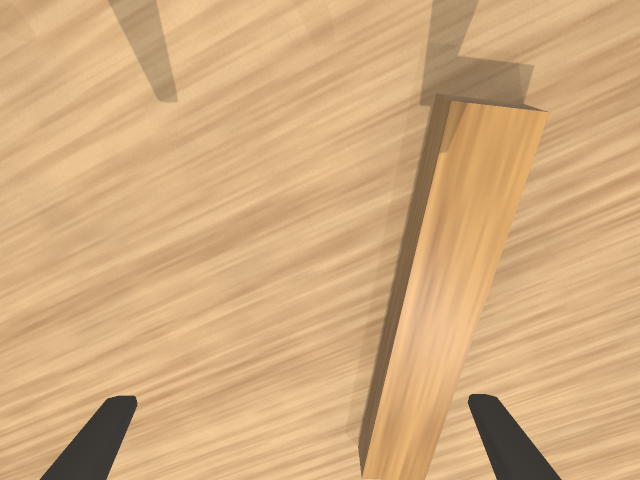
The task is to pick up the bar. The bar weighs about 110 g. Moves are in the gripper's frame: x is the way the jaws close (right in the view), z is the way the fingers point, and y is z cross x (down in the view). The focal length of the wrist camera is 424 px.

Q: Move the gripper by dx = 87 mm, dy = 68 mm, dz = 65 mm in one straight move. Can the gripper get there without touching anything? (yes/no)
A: yes

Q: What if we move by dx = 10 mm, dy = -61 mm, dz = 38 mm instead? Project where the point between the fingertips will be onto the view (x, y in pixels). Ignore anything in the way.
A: (340, 154)

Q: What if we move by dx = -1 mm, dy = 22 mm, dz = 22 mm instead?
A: (303, 397)

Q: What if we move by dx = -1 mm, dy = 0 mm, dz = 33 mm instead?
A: (302, 327)
